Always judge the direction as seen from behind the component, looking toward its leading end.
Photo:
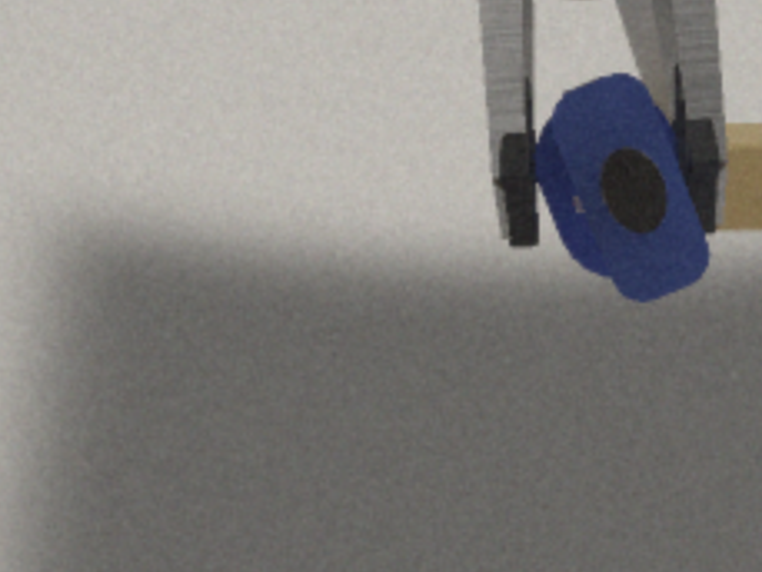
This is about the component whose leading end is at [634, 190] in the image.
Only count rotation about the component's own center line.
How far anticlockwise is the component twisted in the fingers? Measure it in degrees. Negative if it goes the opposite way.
-18
